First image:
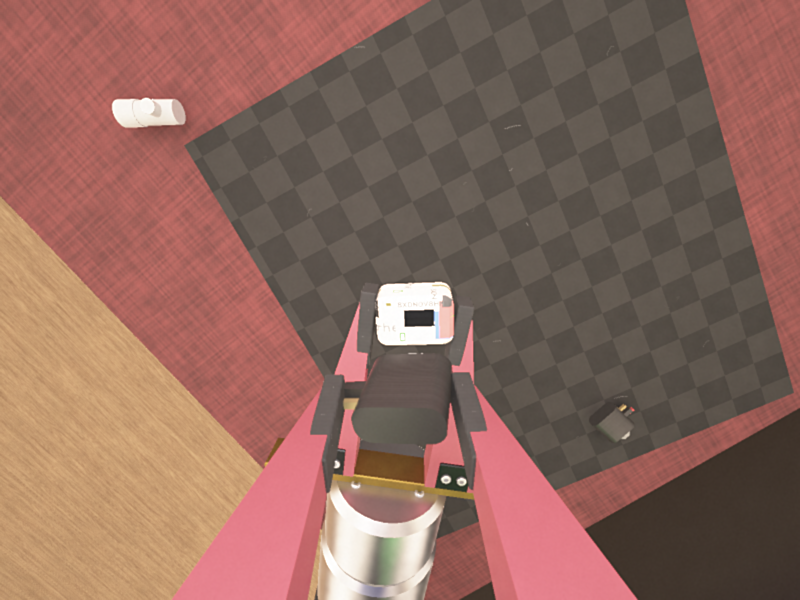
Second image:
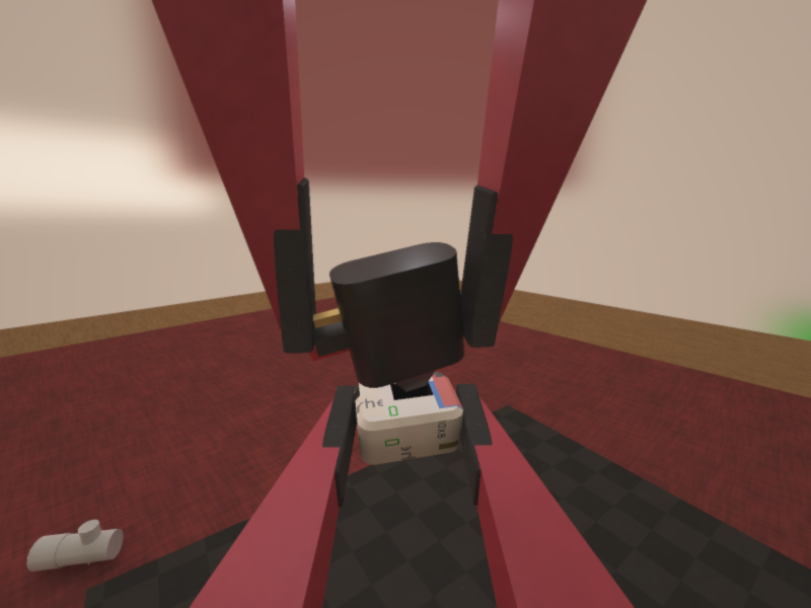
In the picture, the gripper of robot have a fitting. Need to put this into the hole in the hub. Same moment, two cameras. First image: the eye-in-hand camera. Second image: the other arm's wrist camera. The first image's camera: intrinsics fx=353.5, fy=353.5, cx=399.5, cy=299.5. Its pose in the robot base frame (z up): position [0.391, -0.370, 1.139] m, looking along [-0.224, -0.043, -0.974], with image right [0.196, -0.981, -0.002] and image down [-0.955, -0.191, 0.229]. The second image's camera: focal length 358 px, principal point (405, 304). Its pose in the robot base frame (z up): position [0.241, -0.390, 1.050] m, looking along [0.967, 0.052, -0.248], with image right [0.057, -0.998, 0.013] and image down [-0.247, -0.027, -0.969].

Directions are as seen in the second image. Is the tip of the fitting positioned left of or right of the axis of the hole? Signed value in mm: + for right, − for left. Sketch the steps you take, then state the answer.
Tip at (414, 384), hole at (411, 389)
Gap along the axis ≈ 11.5 mm
Pushed straight in, it lands at (414, 415)
Its miss has a component of 2.9 px right
Scale that way ≈ 3.12 px/mm
Offset = 2.9 / 3.12 = 0.9 mm
So: 0.9
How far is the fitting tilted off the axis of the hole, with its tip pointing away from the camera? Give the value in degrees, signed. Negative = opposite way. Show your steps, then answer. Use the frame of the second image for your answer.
If it were straight, the fitting would be seen about 52° from end-on
It's seen about 50° from end-on
Its back end leans 52 - 50 = 2° toward the camera, so its tip points away from the camera
So: 2
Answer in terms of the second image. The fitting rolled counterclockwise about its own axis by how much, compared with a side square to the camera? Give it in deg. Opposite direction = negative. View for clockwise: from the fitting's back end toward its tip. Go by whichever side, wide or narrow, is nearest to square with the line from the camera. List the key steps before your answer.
Across its tip, its midline runs from (404, 387) to (423, 381)
Square to the camera, that would run from (404, 386) to (424, 383)
So it's rolled about 12° counterclockwise
So: 12
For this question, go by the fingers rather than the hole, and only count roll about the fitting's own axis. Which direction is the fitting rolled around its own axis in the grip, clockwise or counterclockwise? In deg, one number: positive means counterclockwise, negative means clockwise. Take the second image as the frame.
9
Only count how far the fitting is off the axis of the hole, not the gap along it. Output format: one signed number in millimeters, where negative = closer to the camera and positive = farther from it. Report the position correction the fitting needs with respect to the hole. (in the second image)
12.1
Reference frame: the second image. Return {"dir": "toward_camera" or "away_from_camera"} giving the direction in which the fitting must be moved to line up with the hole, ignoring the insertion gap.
{"dir": "away_from_camera"}
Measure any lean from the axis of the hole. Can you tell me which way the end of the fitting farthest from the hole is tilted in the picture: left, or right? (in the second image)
Left
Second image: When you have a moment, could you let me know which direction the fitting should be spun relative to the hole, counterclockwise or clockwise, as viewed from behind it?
Clockwise
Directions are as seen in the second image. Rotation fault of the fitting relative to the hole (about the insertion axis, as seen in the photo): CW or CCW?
CCW
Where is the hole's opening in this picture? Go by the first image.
(419, 318)
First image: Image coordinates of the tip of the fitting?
(416, 357)
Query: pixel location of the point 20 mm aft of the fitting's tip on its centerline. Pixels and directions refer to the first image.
(408, 388)
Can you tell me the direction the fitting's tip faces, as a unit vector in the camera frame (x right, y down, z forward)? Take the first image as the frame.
[0.19, -0.42, 0.89]
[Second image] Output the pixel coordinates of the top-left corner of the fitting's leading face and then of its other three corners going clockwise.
(402, 384), (421, 378), (426, 385), (406, 391)
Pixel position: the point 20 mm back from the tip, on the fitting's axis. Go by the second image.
(404, 326)
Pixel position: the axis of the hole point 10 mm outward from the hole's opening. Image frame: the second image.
(411, 364)
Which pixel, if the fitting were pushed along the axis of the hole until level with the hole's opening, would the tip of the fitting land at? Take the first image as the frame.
(416, 342)
